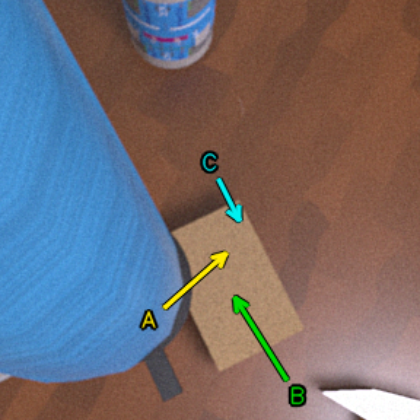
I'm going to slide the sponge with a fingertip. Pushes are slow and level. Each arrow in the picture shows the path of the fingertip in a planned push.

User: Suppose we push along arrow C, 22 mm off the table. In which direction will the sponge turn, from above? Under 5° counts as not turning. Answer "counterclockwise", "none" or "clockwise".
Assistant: clockwise
